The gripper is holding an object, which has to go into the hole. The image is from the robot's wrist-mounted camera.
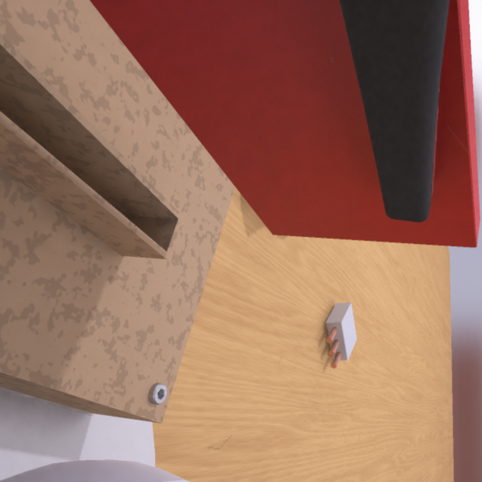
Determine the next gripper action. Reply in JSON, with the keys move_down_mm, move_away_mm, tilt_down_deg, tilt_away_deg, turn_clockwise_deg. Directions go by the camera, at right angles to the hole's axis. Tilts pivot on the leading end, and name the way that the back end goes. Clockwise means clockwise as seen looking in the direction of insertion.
{"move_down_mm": 2.4, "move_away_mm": -4.8, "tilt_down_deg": 0, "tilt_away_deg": 0, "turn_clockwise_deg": 1}
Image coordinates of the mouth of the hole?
[72, 144]
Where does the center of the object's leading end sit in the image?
[208, 130]
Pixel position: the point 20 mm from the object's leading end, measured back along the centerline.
[340, 133]
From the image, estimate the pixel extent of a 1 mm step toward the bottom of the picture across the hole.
7.3
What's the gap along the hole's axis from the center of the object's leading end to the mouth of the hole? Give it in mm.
19.0 mm
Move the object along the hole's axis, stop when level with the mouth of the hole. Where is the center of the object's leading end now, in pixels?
[95, 128]
